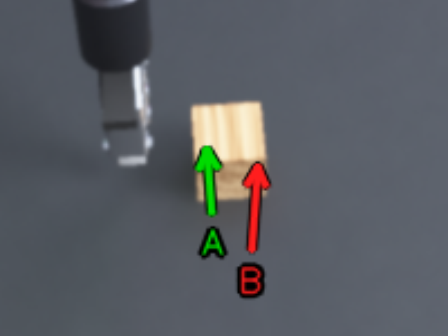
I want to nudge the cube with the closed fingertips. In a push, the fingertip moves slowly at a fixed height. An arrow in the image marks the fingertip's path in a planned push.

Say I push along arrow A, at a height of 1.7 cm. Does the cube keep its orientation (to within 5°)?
No
